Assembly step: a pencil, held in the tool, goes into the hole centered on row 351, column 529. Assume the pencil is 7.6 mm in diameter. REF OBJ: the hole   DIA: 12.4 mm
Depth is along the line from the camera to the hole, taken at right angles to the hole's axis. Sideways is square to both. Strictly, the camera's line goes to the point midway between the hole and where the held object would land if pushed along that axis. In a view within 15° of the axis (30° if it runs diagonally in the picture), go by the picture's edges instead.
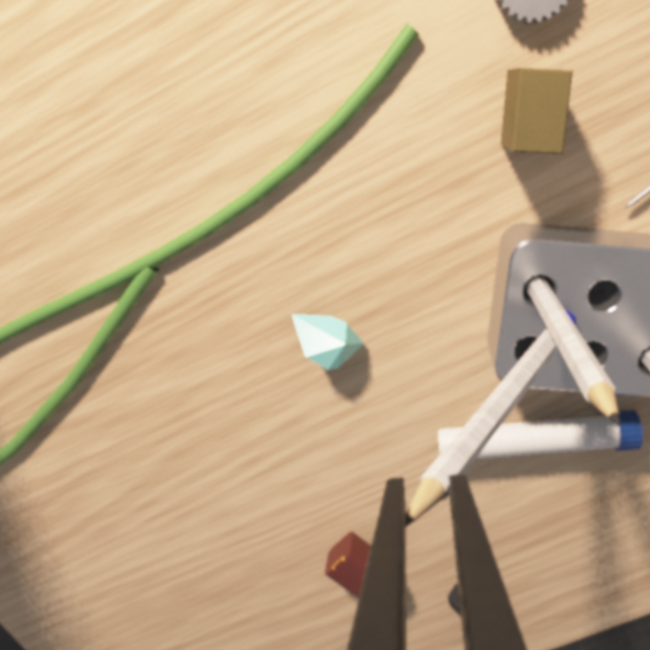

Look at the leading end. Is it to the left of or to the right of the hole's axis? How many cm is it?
right, 1.79 cm
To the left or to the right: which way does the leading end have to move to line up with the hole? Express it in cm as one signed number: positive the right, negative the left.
-1.79
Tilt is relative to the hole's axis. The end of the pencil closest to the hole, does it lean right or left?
It leans right.
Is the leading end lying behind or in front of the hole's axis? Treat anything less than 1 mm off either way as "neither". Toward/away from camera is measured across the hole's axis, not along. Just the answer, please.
in front
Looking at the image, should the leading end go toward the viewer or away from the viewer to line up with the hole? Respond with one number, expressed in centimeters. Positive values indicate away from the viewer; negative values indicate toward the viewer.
+0.54
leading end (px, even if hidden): [567, 319]
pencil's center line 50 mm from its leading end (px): [523, 374]
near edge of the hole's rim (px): [522, 338]
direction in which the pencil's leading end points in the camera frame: [0.46, -0.37, 0.81]
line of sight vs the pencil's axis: 26°
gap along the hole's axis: 0.14 cm
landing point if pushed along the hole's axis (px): [566, 318]
